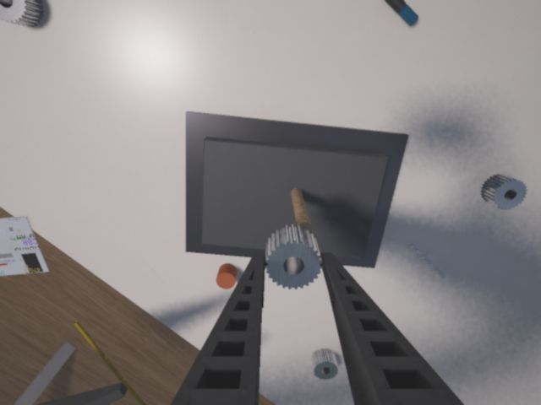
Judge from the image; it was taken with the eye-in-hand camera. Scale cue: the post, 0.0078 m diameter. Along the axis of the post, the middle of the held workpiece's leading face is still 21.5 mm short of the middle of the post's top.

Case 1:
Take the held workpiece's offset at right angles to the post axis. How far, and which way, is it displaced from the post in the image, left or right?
8 mm left
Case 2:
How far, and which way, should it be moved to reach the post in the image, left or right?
8 mm right
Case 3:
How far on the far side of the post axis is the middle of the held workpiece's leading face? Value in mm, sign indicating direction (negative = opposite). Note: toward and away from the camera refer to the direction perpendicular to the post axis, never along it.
-2
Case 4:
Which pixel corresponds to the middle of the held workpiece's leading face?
(291, 247)
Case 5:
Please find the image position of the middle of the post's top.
(304, 228)
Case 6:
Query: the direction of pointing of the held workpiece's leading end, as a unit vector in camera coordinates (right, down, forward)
[0.00, -0.34, 0.94]
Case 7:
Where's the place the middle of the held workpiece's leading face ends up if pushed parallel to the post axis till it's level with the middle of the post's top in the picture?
(289, 228)
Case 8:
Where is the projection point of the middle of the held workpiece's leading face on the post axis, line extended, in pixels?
(309, 248)
